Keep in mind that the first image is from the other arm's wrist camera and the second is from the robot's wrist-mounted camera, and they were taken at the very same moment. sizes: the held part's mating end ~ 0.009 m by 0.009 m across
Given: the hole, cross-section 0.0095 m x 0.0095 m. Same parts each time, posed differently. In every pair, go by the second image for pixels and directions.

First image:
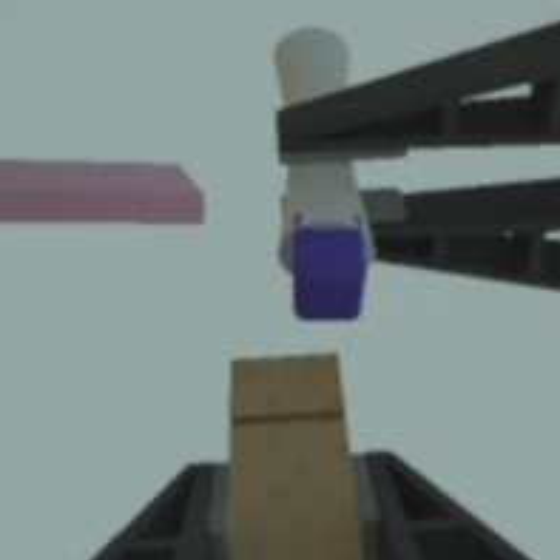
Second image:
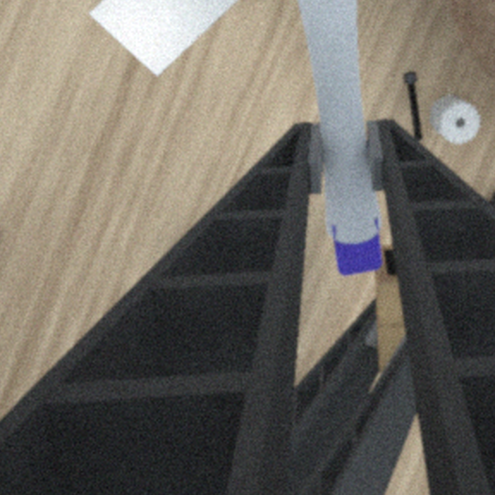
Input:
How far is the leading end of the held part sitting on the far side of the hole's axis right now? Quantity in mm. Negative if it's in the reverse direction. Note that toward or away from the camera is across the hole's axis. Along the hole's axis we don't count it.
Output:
-7.0
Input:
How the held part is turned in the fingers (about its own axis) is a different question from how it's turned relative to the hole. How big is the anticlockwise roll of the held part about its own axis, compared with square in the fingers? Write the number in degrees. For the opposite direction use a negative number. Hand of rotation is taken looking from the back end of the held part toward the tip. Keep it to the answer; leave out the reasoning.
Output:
+5
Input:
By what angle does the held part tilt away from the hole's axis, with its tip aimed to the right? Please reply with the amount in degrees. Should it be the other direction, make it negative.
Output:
+3
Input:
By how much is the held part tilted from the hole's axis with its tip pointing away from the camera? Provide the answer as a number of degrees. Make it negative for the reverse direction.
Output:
+2
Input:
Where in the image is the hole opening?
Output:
(406, 260)
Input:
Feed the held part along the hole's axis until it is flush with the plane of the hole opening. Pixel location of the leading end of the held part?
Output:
(359, 283)
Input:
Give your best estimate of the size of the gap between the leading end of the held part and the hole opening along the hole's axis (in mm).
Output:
5.3

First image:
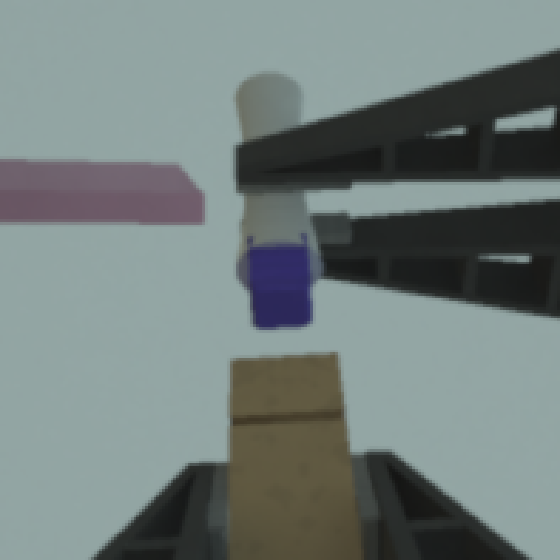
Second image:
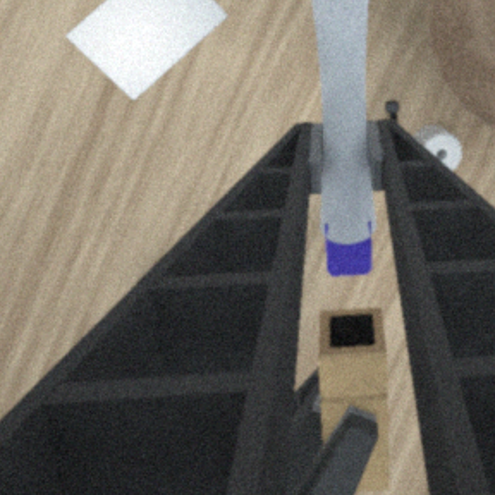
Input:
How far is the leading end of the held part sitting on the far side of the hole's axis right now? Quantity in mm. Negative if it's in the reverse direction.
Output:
0.0
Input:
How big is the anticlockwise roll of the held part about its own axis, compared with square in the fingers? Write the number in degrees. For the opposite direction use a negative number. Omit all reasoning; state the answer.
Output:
0
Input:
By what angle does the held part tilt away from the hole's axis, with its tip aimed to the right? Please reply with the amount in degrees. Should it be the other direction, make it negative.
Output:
0
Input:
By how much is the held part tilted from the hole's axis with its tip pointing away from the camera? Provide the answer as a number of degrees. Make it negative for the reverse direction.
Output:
0
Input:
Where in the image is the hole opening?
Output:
(351, 330)
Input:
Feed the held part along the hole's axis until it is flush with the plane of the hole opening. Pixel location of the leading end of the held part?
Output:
(351, 330)
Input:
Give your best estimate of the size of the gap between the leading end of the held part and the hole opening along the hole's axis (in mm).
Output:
16.0

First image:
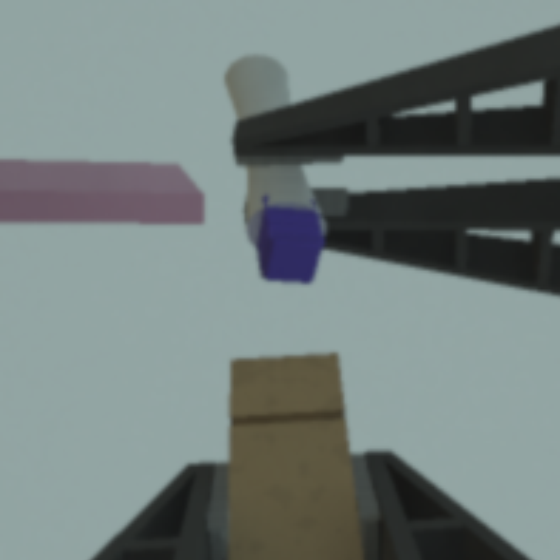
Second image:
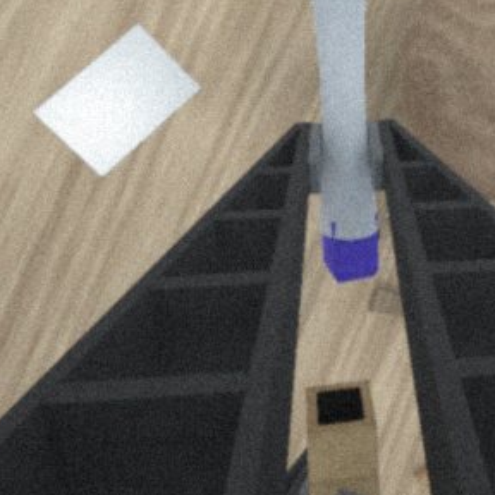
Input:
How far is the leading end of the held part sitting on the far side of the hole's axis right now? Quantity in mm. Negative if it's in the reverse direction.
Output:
-2.1
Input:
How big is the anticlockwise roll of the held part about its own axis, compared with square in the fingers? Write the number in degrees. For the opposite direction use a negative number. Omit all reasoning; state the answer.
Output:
+17
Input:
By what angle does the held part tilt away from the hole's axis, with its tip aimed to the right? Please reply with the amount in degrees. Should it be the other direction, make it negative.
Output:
0
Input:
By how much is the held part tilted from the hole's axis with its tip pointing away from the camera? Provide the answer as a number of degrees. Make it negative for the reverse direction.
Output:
-4
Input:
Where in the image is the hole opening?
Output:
(339, 405)
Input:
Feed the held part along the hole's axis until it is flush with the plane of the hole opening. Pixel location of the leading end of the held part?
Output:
(357, 411)
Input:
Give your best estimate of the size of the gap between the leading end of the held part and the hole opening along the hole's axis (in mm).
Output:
30.2

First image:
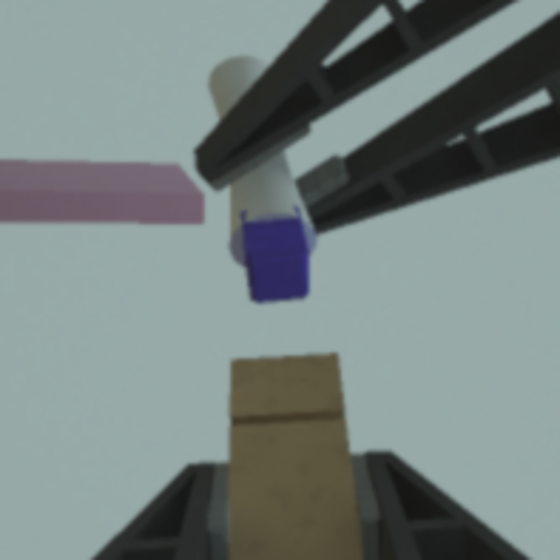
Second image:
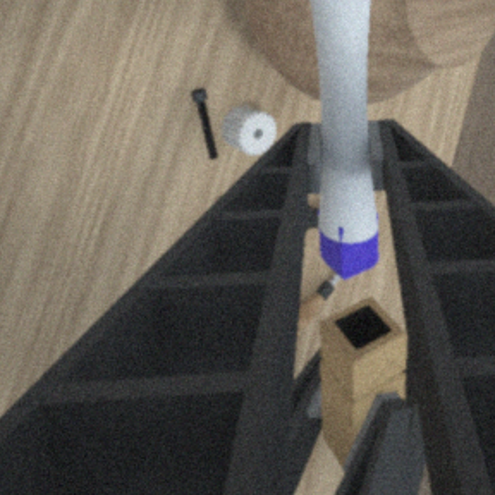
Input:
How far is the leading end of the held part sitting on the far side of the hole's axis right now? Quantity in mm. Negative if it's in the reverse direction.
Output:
-2.0
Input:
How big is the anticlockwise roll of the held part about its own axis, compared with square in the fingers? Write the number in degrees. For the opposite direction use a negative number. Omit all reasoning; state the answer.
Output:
+32
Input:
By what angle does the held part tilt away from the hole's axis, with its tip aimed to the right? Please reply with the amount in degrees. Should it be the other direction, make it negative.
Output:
+2
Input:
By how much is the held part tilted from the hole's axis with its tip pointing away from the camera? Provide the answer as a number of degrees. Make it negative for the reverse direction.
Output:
-4
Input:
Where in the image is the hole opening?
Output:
(362, 326)
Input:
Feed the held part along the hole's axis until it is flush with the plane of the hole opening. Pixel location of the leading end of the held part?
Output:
(349, 333)
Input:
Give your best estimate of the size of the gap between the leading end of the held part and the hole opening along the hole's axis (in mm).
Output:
18.1

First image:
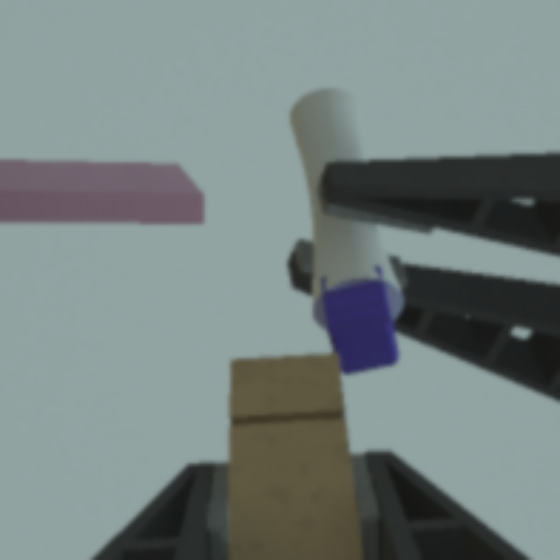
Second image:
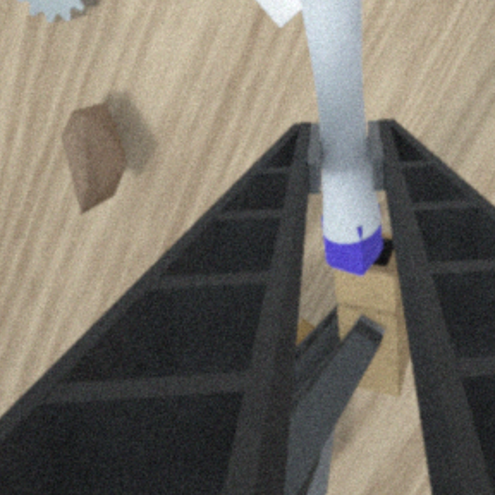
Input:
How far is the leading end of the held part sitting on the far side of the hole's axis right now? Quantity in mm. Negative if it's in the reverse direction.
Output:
-10.5
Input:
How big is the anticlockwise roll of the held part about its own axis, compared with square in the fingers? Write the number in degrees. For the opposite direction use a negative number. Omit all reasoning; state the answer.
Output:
-31
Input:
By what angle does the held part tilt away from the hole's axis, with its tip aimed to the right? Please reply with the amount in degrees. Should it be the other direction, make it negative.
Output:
+1
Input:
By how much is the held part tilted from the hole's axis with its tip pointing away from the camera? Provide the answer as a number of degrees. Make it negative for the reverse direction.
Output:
-2
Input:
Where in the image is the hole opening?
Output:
(372, 249)
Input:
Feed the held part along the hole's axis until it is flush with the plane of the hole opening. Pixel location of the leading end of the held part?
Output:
(357, 284)
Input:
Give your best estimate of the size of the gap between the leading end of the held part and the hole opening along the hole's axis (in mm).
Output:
6.1
